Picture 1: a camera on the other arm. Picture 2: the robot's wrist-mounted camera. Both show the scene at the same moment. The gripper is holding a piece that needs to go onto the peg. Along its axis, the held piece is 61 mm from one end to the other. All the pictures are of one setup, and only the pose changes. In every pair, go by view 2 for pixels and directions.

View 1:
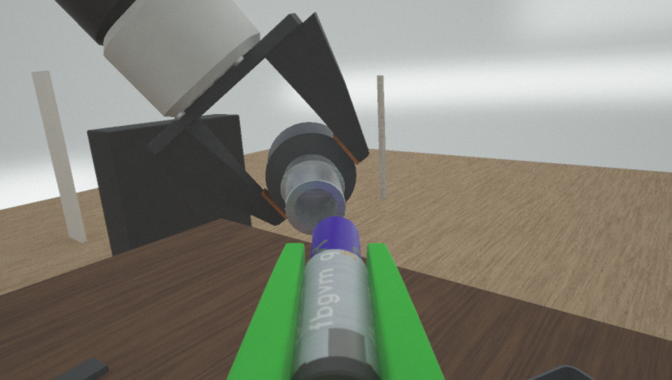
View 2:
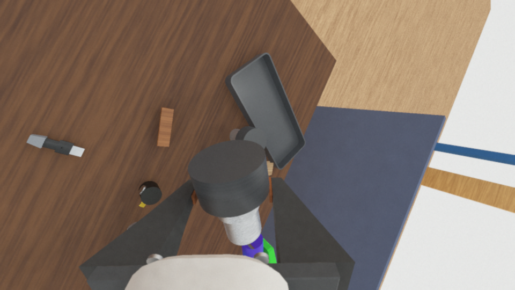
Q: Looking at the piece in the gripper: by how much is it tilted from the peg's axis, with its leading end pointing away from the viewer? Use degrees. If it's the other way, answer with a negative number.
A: +1.5

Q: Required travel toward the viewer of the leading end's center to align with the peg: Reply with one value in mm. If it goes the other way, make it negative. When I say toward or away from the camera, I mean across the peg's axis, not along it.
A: -6.6

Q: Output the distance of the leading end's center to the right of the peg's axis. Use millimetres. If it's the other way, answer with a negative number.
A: -5.4

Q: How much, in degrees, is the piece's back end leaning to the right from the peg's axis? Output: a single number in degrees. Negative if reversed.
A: -6.0

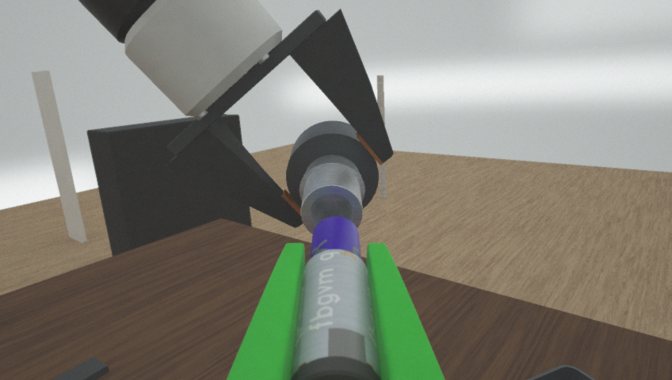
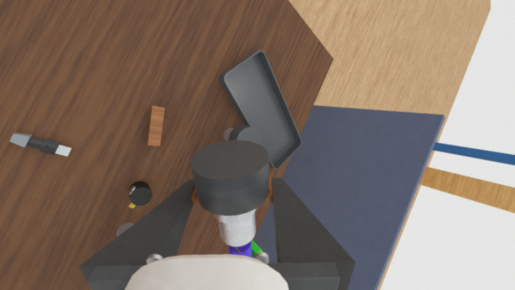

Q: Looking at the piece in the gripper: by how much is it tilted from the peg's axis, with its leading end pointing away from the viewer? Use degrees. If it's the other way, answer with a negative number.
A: 0.0

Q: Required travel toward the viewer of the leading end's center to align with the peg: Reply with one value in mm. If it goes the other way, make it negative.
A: -2.7

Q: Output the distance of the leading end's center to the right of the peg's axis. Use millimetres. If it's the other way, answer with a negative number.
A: -0.3

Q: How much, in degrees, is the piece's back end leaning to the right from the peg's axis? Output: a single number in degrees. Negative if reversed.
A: 0.0
